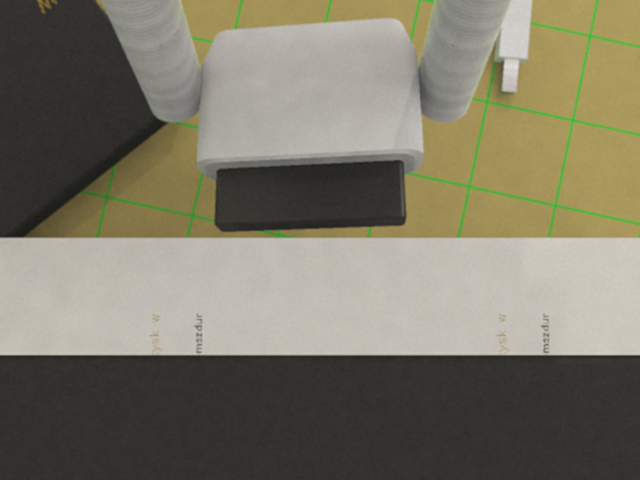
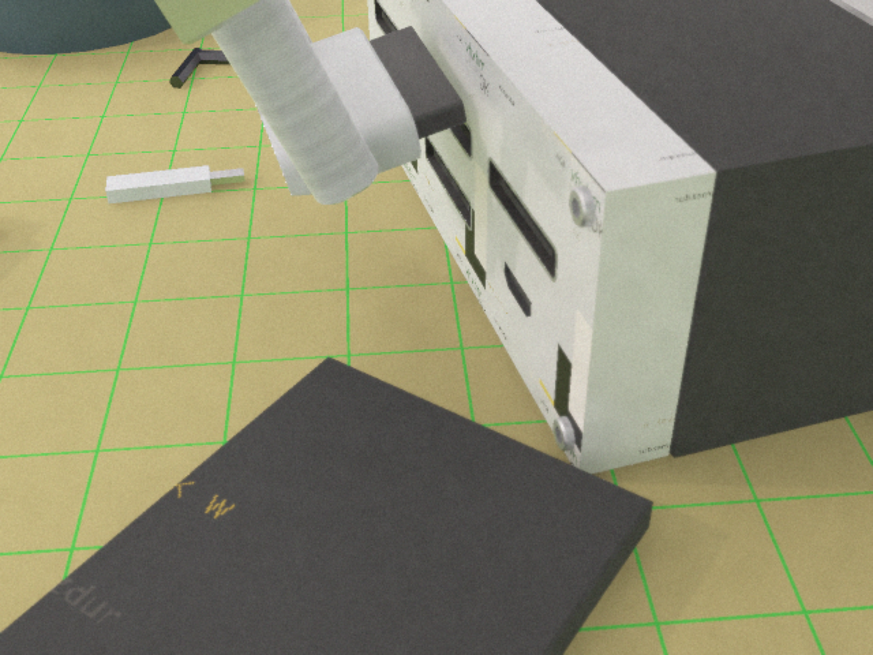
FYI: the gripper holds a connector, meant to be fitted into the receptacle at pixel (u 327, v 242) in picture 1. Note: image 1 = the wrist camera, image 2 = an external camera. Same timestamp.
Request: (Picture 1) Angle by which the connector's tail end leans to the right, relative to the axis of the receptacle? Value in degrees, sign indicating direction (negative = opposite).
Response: -0.5
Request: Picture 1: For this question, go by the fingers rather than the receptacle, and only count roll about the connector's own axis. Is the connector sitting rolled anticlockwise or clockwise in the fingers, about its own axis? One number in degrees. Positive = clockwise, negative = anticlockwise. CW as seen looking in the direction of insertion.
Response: 5.8
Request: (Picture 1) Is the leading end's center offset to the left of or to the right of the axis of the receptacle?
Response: Left
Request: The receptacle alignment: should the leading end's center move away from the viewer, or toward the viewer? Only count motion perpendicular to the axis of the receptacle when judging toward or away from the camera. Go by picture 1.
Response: Away
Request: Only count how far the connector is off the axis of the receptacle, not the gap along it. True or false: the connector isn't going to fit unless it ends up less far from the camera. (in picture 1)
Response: False
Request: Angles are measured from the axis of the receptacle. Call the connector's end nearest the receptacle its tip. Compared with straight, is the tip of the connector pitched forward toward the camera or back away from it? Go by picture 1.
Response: The tip is pitched forward toward the camera.
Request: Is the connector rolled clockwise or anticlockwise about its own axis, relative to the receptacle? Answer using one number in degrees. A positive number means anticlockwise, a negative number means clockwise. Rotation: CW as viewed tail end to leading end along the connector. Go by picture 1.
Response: -5.7
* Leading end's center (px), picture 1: (309, 225)
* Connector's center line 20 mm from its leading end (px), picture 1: (309, 118)
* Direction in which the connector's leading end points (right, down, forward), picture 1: [0.01, 0.97, -0.24]
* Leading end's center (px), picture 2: (438, 71)
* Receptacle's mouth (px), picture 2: (446, 110)
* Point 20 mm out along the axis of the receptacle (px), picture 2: (352, 124)
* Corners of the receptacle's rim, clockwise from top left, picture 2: (423, 65), (471, 132), (471, 159), (424, 90)
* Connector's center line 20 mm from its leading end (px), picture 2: (343, 105)
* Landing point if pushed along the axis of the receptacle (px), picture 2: (450, 69)
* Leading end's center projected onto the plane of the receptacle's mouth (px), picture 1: (309, 240)
